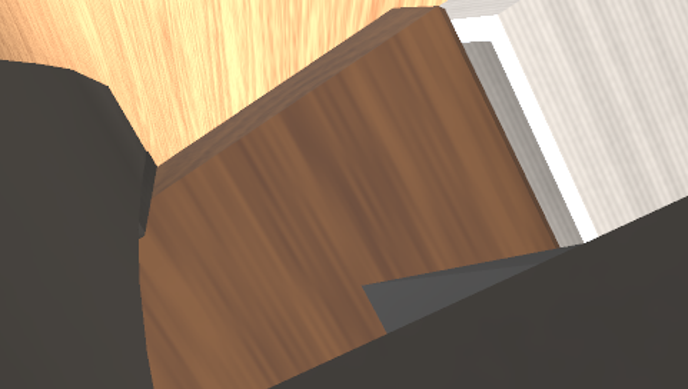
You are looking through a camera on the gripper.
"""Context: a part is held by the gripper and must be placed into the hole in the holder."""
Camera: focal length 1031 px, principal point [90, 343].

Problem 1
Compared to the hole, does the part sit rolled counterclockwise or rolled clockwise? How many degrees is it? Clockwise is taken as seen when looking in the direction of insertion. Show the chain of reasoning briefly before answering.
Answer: Across its tip, its midline runs from [424, 9] to [551, 267]
Matched to the hole, that would run from [422, 9] to [553, 268]
So it's rolled about 2° clockwise
Answer: clockwise, 2°

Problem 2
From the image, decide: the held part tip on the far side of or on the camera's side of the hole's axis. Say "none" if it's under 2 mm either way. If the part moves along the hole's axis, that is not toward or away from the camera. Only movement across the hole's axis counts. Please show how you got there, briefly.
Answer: Tip at [491, 144], hole at [529, 194]
Gap along the axis ≈ 0.7 mm
Pushed straight in, it lands at [496, 141]
Its miss has a component of 4.2 px towards the camera
Scale that way ≈ 3.99 px/mm
Offset = 4.2 / 3.99 = 1.1 mm
Answer: none

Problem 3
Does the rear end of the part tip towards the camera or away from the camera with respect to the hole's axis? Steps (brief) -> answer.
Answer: If it were straight, the part would be seen about 67° from end-on
It's seen about 69° from end-on
Its rear end leans 69 - 67 = 2° away from the camera, so its tip points towards the camera
Answer: away

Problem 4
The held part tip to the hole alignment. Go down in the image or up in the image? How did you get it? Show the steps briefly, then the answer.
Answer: Tip at [491, 144], hole at [529, 194]
Gap along the axis ≈ 0.7 mm
Pushed straight in, it lands at [496, 141]
Its miss has a component of 62.9 px up in the image
Scale that way ≈ 9.25 px/mm
Offset = 62.9 / 9.25 = 6.8 mm
Answer: down

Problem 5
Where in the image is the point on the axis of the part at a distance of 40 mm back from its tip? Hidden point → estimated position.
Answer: [182, 349]

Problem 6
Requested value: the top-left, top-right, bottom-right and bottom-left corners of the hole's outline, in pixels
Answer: [427, 44], [490, 40], [632, 347], [560, 319]

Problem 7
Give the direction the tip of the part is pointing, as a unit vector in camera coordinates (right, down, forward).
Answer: [0.83, -0.55, -0.04]

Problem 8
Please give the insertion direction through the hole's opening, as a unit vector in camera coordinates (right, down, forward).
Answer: [0.84, -0.55, 0.00]
